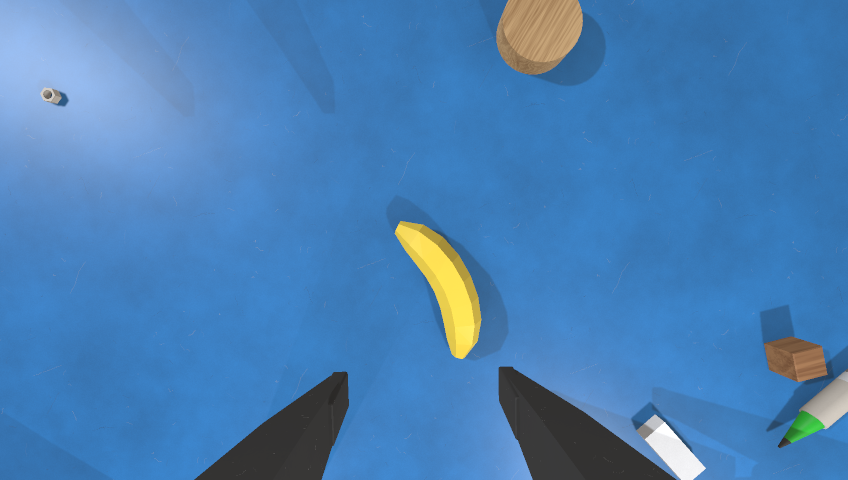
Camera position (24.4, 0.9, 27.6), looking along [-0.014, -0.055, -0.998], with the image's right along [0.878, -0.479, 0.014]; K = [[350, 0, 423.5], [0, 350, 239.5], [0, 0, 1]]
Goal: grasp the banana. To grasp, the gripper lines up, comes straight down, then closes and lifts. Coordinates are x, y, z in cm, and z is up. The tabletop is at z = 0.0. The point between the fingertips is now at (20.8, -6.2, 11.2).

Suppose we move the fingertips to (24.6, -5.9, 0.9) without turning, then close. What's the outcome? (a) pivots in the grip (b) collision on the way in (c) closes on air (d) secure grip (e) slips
d
